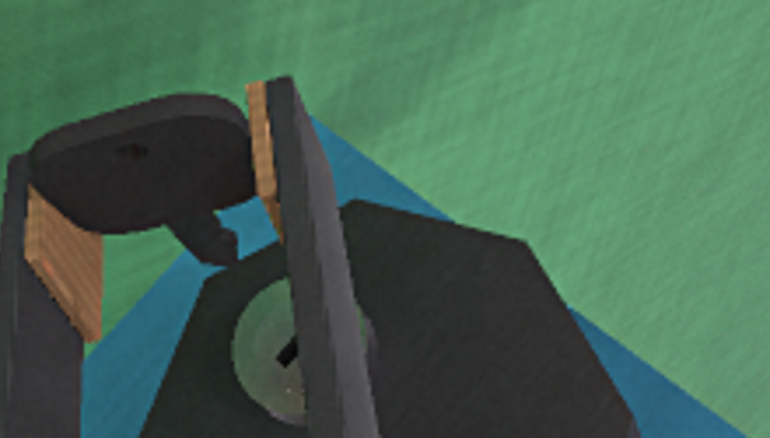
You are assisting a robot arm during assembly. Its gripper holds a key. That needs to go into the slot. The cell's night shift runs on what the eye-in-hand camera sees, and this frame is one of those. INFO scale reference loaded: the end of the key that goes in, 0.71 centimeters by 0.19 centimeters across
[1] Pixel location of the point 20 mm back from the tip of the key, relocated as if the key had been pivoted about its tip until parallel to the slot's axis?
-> (173, 197)

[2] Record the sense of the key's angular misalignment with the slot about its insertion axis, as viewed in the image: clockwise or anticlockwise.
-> clockwise

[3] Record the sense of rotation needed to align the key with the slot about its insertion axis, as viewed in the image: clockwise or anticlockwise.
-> anticlockwise

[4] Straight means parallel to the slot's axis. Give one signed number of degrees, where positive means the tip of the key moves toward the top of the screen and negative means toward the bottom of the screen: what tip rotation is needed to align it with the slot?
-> -4

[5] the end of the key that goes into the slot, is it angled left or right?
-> left

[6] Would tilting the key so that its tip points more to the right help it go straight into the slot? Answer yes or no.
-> yes

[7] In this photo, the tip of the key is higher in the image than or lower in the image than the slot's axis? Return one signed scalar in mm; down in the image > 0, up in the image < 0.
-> -8.3

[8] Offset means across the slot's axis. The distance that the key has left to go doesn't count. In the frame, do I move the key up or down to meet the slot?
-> down

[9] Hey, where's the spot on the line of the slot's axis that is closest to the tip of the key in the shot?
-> (267, 311)

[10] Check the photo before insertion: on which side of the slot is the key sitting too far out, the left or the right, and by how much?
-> The left, 4.9 mm

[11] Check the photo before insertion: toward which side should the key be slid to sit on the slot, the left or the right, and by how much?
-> The right, 4.9 mm

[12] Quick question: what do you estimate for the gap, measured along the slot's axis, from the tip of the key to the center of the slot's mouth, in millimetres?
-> 12.7 mm

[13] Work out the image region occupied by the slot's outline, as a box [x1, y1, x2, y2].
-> [274, 317, 321, 369]

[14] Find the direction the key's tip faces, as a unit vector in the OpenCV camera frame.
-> [0.33, 0.51, 0.80]

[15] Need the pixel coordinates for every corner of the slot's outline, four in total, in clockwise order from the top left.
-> (310, 317), (321, 328), (285, 369), (274, 358)

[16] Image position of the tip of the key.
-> (231, 258)

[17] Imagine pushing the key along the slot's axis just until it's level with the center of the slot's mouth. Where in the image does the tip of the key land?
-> (262, 291)

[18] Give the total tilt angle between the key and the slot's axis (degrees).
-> 5 degrees
